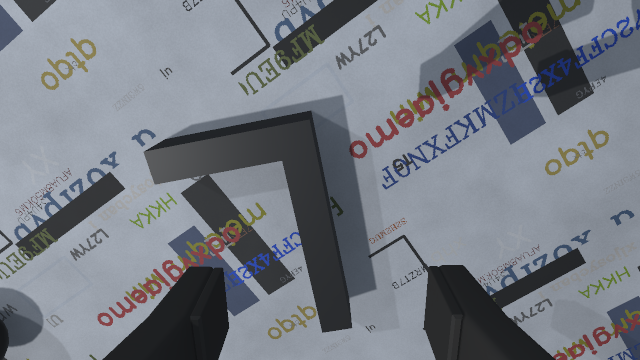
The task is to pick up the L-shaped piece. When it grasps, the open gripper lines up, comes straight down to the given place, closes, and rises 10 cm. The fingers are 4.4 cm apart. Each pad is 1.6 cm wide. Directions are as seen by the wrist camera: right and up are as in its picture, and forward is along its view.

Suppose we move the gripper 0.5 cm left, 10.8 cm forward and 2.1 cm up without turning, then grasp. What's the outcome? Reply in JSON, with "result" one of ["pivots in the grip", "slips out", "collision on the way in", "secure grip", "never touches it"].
{"result": "secure grip"}

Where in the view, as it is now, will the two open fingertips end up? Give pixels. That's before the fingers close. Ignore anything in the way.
[267, 190] and [356, 189]

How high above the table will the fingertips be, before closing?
1.5 cm
